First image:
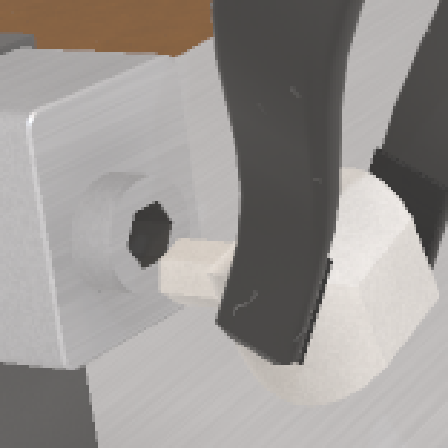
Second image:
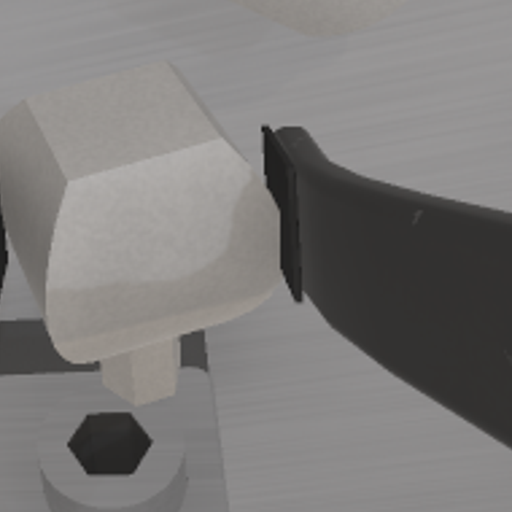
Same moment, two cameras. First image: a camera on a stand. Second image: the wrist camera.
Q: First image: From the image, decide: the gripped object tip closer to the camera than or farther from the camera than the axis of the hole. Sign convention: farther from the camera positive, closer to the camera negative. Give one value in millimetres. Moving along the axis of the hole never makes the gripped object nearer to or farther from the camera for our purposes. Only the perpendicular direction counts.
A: -3.4
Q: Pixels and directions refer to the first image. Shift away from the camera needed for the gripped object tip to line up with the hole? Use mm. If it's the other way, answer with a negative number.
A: 3.4
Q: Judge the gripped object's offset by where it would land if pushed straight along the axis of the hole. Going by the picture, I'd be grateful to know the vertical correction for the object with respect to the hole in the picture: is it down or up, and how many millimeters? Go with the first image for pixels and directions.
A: Up, 6.0 mm
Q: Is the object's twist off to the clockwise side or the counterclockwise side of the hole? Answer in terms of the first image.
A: counterclockwise
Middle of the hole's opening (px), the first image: (150, 234)
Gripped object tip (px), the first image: (177, 271)
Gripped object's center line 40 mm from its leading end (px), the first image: (364, 288)
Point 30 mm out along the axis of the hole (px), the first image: (285, 246)
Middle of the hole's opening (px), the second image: (109, 443)
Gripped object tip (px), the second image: (142, 374)
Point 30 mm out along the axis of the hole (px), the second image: (92, 302)
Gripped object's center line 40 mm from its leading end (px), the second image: (123, 162)
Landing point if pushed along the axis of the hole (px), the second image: (146, 418)
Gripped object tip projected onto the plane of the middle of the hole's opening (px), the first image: (133, 267)
